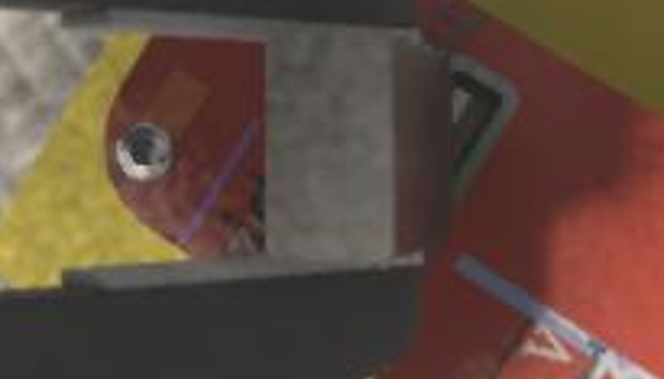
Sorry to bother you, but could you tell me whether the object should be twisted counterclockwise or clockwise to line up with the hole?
Clockwise
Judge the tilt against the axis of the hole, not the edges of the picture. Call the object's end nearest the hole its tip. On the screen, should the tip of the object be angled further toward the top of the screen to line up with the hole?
No
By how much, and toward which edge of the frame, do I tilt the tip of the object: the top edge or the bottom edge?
3° toward the bottom edge
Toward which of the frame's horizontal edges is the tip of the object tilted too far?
Toward the top edge
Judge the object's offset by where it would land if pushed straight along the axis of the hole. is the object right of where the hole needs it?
no
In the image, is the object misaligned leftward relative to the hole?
Yes
